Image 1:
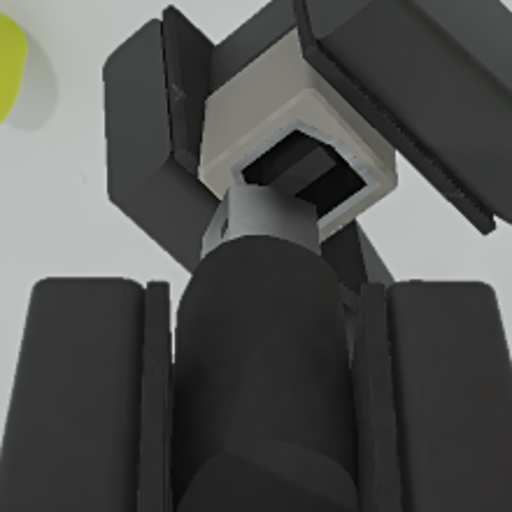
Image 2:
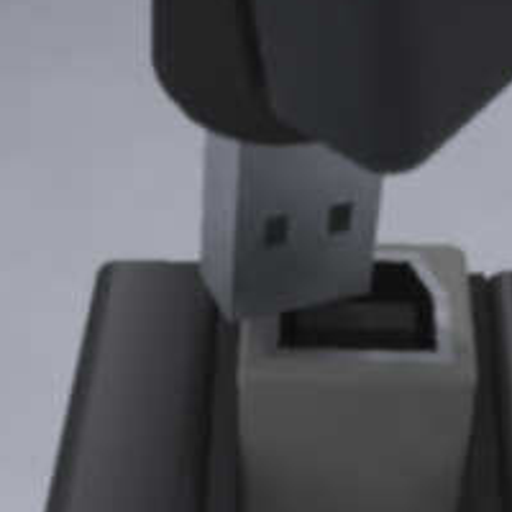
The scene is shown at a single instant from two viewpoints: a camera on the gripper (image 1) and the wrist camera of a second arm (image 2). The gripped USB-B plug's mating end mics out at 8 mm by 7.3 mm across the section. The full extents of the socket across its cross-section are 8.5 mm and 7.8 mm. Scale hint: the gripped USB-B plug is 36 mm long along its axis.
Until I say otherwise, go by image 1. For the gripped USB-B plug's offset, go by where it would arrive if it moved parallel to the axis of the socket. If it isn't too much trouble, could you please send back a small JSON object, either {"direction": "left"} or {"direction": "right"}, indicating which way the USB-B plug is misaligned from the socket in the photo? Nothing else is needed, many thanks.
{"direction": "left"}

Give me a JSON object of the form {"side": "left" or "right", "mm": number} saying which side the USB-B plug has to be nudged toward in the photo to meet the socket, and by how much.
{"side": "right", "mm": 3.5}

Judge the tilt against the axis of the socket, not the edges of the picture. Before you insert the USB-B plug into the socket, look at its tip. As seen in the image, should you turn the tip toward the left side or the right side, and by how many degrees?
The right side, 2 degrees

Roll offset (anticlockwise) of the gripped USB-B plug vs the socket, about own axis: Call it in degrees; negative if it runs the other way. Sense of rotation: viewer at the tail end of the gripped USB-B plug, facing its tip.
+24

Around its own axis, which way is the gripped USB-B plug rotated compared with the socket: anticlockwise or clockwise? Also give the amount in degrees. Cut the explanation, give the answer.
anticlockwise, 24°

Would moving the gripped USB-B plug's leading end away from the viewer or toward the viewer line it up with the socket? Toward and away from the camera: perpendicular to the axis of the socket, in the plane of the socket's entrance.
toward

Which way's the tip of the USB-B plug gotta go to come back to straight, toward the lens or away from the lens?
Toward
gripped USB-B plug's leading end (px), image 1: (255, 226)
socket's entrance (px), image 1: (298, 181)
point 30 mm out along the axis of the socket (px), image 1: (298, 409)
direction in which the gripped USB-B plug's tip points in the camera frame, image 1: [-0.03, -0.64, 0.77]
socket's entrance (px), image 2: (357, 304)
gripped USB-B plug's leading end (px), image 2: (273, 269)
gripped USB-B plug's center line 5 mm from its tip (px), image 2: (279, 194)
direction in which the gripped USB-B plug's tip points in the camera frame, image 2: [-0.08, 0.71, 0.70]
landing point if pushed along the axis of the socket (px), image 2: (273, 301)
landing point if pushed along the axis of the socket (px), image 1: (256, 212)

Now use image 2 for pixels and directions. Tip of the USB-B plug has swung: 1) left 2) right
1

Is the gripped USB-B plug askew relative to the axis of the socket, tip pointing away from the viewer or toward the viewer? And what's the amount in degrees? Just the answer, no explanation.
0°
